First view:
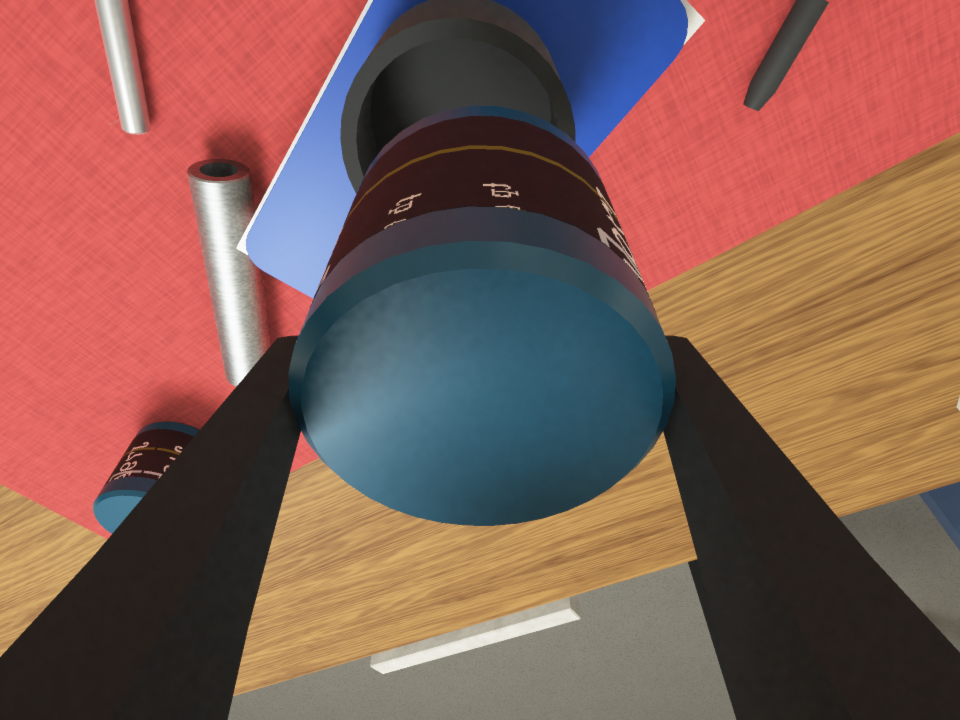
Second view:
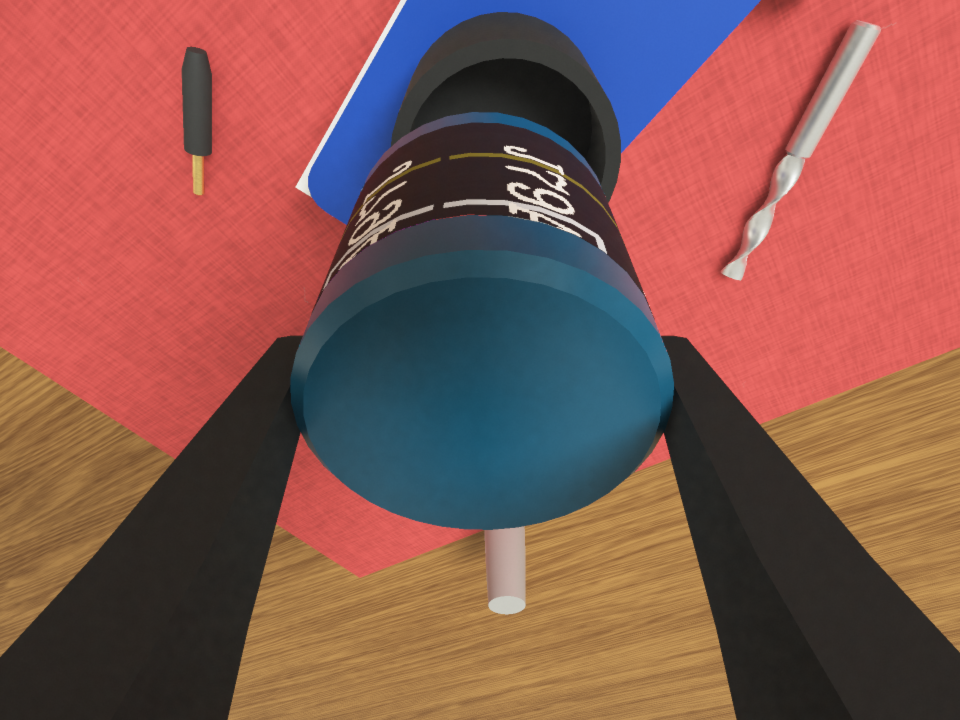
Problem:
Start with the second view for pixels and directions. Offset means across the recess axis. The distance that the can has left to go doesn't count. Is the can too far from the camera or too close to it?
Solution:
Too close to the camera, by 2 mm.
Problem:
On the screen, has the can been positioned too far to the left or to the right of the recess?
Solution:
It has been positioned too far to the left.
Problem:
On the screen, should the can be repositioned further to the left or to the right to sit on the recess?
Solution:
It should be repositioned further to the right.
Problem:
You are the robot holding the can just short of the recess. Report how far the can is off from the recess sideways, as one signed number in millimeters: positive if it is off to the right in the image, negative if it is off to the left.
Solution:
-6 mm
